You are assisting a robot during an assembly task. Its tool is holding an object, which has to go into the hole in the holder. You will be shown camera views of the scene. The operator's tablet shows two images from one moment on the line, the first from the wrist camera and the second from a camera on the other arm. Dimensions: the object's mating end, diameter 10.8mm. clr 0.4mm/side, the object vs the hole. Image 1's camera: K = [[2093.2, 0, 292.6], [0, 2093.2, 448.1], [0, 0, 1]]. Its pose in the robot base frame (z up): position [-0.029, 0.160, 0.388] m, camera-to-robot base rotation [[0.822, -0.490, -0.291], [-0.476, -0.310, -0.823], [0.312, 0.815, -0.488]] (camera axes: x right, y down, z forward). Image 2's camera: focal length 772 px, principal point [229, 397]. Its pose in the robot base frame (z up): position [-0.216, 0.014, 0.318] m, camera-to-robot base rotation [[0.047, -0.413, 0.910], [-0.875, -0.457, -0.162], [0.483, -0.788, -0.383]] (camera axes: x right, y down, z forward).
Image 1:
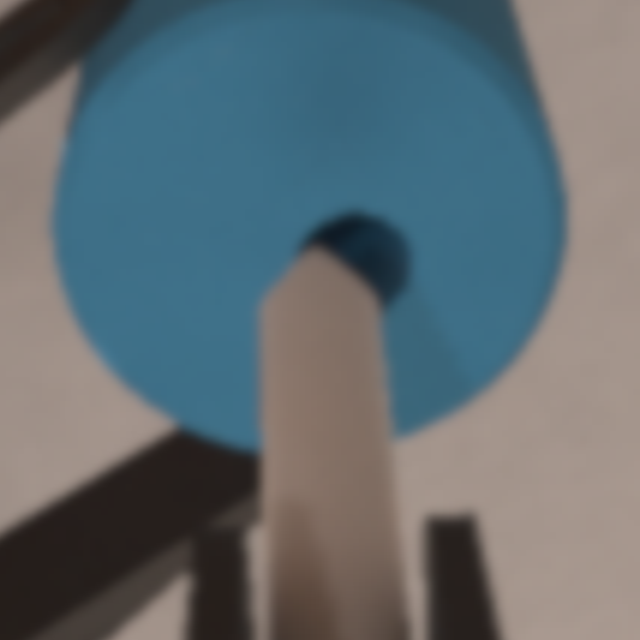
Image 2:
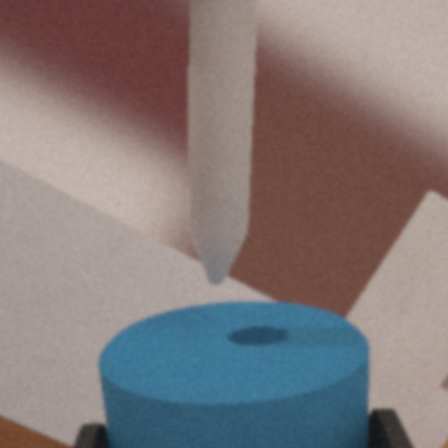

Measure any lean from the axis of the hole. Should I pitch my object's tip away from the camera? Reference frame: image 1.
Yes.
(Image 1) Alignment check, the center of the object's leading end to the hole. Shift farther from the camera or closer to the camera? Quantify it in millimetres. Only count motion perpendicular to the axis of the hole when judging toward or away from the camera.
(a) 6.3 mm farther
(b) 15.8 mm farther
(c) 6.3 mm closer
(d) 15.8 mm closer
a
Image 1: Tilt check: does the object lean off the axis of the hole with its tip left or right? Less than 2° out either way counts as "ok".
ok
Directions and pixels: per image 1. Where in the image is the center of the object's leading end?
[315, 261]
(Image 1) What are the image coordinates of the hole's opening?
[355, 267]
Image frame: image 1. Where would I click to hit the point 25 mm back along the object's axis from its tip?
[325, 420]
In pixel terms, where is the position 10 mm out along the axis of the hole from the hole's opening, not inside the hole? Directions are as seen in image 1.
[359, 314]
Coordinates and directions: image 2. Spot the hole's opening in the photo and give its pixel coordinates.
[257, 334]
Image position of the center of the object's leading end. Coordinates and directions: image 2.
[216, 282]
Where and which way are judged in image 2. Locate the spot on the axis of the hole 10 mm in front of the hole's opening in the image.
[255, 283]
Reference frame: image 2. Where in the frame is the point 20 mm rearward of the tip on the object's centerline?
[219, 173]
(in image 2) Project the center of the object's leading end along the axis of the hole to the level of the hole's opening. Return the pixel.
[219, 335]
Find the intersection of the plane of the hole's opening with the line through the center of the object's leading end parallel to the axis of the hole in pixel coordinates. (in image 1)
[313, 212]
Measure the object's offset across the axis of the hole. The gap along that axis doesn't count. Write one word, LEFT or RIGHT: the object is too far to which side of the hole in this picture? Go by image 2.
LEFT
